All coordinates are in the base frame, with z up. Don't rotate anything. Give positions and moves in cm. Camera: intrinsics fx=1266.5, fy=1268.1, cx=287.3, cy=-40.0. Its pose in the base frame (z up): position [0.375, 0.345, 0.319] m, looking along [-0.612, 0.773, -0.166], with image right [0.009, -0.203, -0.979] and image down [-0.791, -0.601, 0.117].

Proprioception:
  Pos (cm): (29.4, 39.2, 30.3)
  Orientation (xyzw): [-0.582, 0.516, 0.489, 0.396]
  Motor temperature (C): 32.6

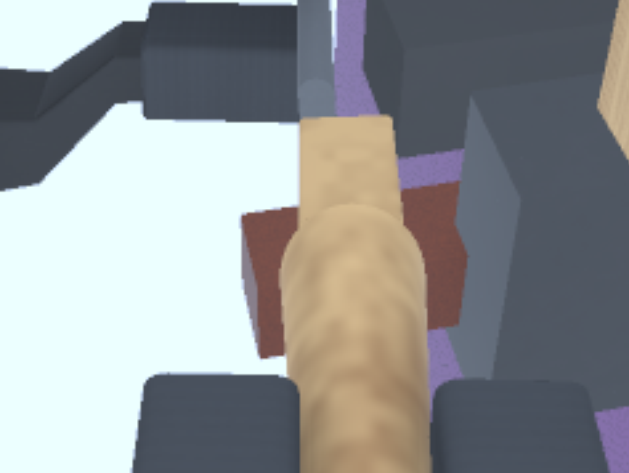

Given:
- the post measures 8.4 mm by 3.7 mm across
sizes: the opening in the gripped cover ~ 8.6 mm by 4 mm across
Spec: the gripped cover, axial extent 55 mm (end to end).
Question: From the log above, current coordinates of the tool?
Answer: (29.4, 39.2, 30.3)

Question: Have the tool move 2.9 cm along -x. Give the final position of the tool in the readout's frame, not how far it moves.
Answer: (26.5, 39.2, 30.3)

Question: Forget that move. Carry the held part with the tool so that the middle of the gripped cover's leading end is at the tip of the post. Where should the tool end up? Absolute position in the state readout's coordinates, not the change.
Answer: (29.0, 40.4, 30.3)
